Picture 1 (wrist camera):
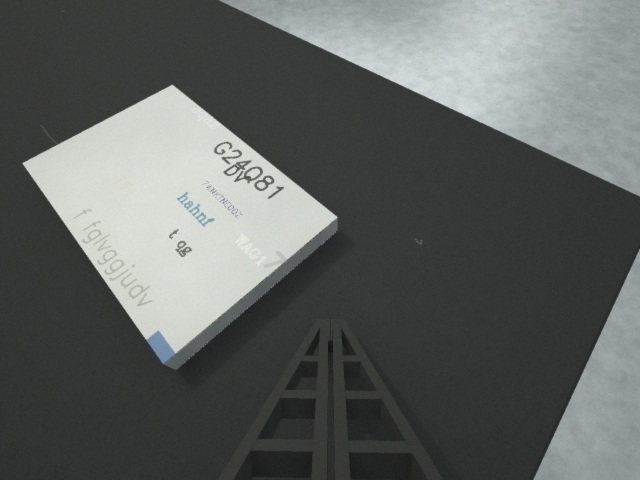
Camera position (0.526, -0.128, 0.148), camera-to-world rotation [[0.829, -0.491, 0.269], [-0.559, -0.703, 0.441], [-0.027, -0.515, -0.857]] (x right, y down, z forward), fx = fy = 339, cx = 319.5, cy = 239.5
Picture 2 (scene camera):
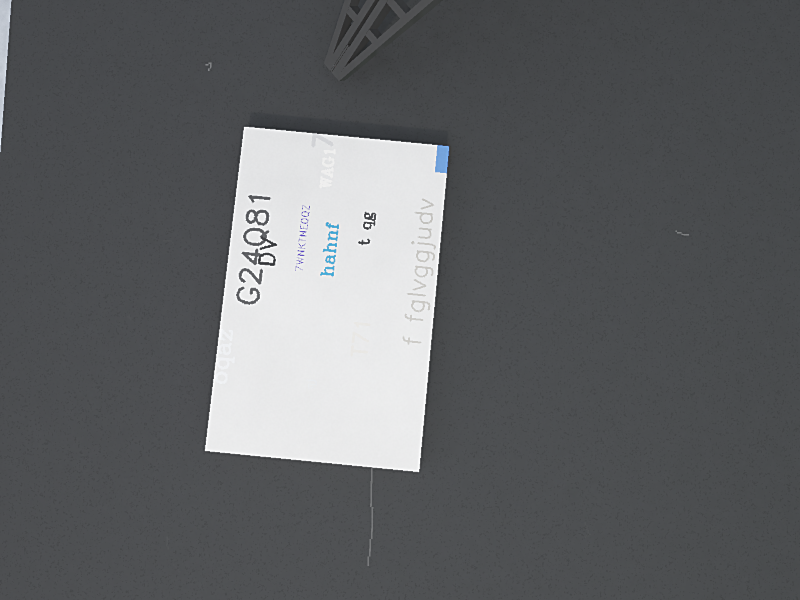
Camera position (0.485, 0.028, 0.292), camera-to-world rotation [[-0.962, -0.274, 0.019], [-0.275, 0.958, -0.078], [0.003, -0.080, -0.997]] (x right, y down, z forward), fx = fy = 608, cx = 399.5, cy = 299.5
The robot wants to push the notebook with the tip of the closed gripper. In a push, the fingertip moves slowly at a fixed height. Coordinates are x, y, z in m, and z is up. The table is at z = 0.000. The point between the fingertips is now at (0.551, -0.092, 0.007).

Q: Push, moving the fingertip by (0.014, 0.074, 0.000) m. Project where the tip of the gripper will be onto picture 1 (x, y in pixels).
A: (272, 195)

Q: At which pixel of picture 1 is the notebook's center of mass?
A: (173, 196)

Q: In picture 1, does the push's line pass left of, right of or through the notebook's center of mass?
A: Right of it

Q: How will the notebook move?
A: It slides, and turns counterclockwise by about 15° (seen from above).

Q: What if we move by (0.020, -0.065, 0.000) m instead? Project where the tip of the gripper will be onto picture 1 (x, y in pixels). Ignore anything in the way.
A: (481, 442)
